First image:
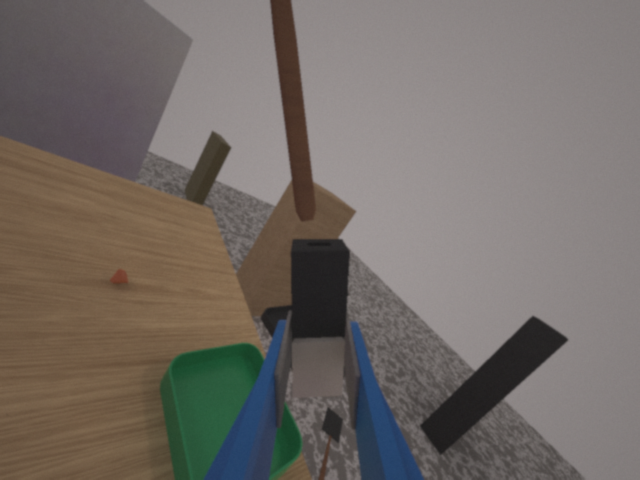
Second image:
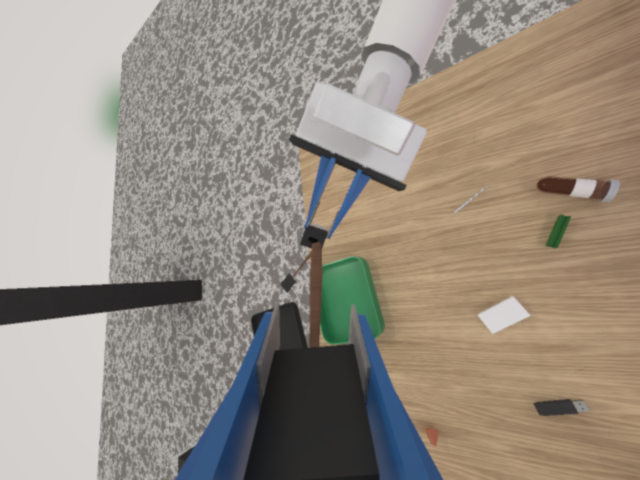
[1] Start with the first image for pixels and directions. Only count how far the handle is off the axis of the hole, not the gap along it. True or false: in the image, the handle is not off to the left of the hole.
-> False
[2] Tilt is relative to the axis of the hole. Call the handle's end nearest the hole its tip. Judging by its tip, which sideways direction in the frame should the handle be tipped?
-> Left
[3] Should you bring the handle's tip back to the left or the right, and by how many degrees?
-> The left, 7°
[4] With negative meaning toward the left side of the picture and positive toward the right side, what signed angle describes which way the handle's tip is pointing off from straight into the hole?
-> +7°
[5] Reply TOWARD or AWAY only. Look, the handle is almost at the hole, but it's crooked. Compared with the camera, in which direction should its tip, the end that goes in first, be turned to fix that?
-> AWAY
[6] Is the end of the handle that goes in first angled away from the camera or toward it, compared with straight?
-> toward
